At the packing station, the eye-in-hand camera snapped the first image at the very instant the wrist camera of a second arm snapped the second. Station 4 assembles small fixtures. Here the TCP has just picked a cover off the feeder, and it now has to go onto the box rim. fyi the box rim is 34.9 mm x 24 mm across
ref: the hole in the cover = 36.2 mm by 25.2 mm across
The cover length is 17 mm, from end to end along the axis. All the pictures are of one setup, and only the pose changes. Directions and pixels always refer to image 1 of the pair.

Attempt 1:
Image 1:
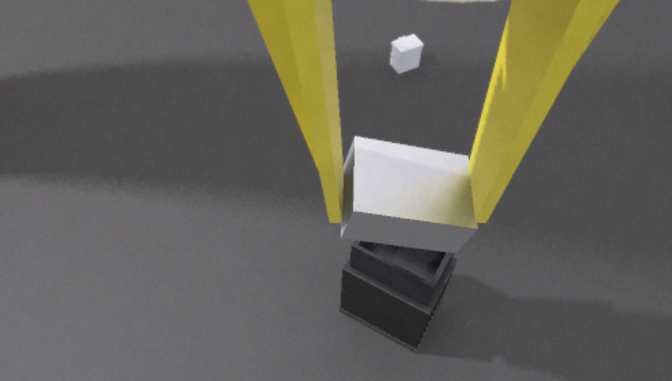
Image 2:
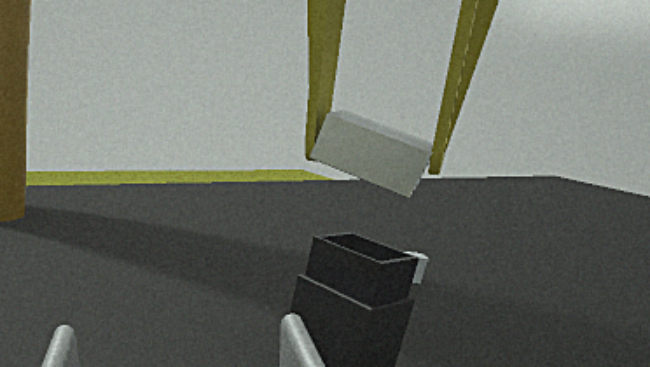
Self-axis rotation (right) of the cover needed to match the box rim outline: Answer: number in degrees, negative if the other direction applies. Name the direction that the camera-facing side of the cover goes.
-29
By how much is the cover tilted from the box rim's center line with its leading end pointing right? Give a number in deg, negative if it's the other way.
-11
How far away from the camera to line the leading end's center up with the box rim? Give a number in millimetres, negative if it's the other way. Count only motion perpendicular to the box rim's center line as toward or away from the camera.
6.2
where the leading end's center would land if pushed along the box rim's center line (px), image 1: [389, 253]

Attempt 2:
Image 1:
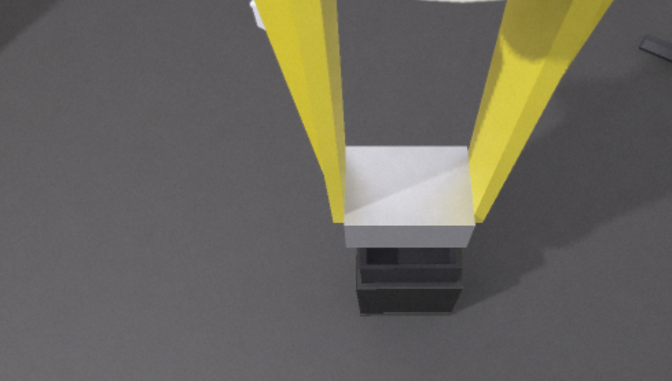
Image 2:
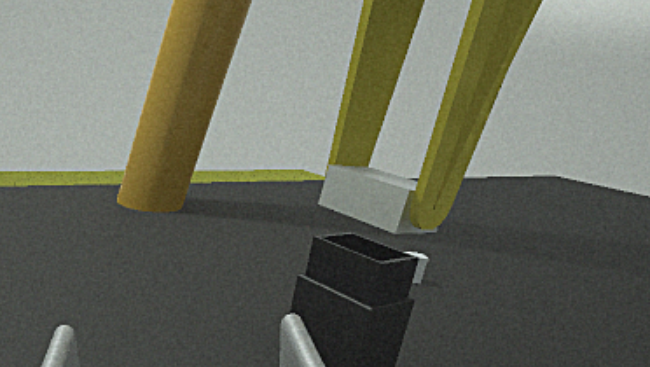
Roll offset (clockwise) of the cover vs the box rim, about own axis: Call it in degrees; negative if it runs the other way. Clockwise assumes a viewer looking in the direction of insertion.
0
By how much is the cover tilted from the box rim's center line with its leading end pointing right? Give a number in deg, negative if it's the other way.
-1
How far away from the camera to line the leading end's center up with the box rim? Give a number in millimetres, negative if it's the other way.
-4.9
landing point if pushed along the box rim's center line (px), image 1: [403, 221]

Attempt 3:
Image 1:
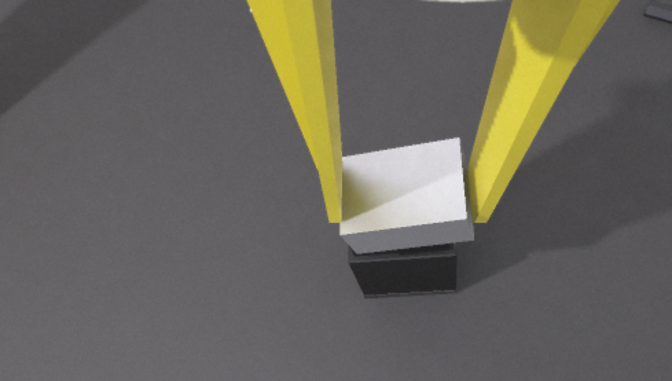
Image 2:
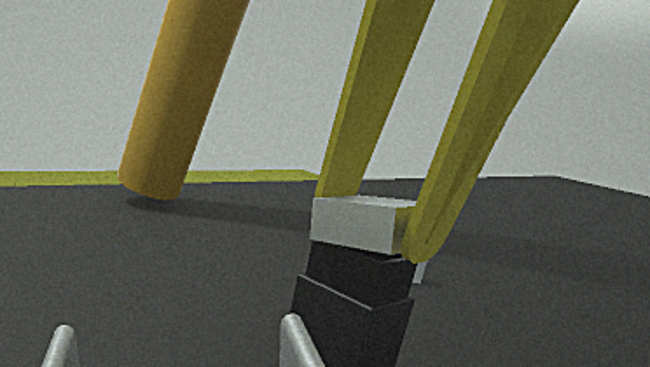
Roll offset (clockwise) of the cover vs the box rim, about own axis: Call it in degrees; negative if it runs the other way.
1
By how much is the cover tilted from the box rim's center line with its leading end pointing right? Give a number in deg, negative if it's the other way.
9
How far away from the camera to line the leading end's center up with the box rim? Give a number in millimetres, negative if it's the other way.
5.4
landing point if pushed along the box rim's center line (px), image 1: [413, 213]

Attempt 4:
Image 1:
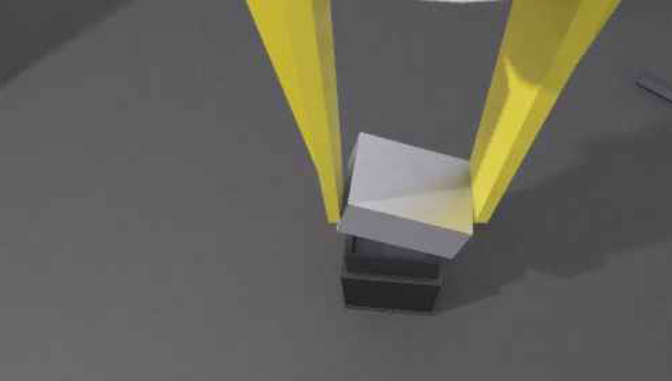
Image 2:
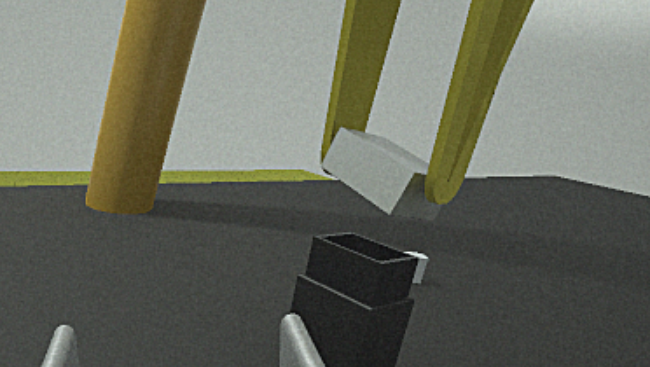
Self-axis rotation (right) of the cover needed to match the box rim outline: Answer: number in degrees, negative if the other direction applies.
3
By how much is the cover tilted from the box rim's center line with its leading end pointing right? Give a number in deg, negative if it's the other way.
-14
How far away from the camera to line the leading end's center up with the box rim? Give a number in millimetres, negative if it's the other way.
2.6
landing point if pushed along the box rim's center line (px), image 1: [395, 236]
